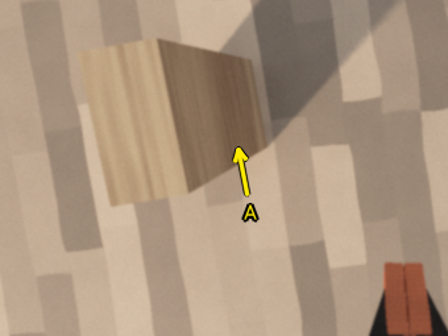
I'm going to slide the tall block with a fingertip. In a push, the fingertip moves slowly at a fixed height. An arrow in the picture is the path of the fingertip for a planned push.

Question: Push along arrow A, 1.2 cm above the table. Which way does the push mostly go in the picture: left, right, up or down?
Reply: up

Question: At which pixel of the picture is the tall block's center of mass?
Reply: (199, 113)

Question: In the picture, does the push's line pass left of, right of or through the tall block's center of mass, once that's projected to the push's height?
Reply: Through it

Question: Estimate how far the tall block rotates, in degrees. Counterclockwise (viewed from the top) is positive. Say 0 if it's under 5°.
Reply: 0
